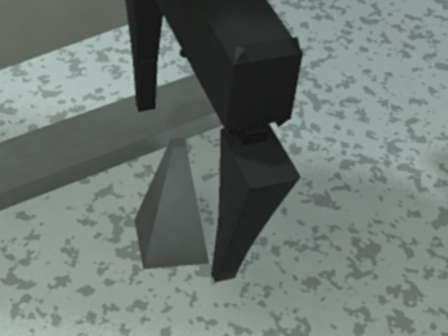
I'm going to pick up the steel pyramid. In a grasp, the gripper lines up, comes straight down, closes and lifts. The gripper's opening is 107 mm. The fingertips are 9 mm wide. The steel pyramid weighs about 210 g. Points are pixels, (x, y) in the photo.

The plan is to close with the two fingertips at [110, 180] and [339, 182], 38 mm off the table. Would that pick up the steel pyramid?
Yes
